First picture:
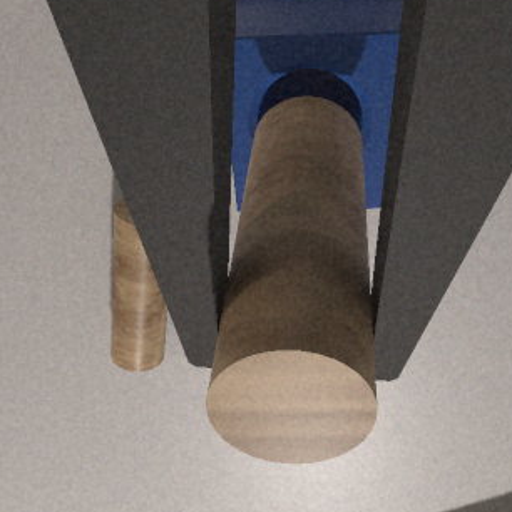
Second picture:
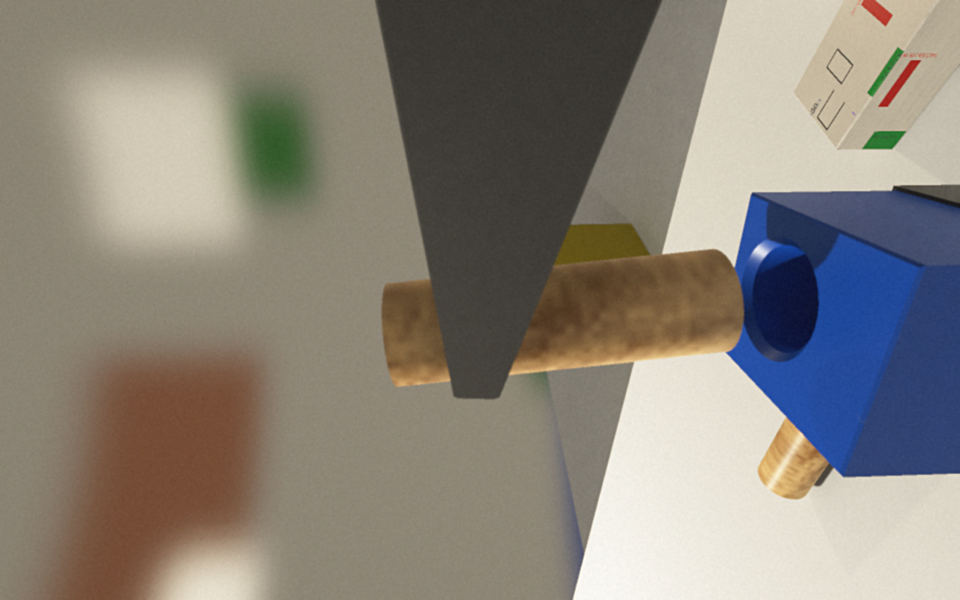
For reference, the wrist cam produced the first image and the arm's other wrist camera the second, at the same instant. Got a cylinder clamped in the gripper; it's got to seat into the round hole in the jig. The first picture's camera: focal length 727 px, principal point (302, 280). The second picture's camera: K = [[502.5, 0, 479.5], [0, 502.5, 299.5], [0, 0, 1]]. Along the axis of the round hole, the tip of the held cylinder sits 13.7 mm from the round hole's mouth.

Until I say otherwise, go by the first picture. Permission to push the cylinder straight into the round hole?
No. Swing the cylinder's back end 5 degrees closer to the camera, pivoting on its tip. Then slide it straight in.
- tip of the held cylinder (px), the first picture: (307, 147)
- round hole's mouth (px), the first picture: (309, 123)
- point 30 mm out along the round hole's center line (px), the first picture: (304, 180)
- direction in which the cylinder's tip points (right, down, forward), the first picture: [0.04, -0.63, 0.77]
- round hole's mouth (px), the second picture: (774, 299)
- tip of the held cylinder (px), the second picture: (716, 300)
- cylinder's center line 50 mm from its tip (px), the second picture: (499, 323)
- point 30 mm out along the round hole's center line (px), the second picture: (646, 301)
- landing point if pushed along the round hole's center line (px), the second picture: (774, 299)
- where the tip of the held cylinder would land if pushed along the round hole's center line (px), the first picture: (309, 123)
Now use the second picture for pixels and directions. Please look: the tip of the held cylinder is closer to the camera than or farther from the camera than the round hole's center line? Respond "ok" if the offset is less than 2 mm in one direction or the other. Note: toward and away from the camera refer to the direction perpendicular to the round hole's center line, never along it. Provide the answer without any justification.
ok
